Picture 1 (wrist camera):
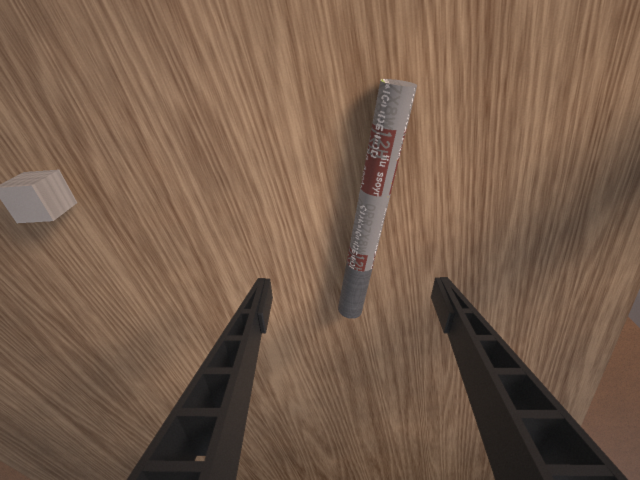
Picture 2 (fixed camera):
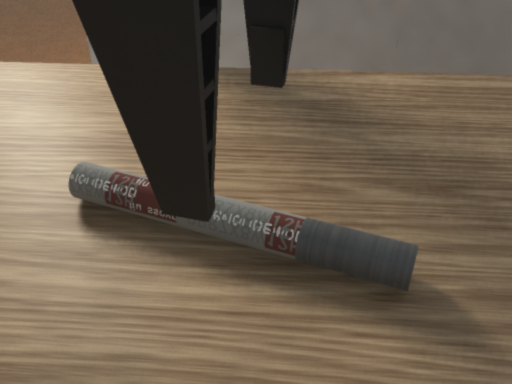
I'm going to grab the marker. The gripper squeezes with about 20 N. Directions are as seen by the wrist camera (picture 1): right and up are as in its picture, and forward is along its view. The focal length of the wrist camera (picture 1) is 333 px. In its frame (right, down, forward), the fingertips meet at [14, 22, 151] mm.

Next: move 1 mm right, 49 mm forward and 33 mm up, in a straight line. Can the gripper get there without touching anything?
No.

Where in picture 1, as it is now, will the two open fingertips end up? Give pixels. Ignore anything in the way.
[285, 221] and [406, 220]

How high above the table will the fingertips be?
-6 mm
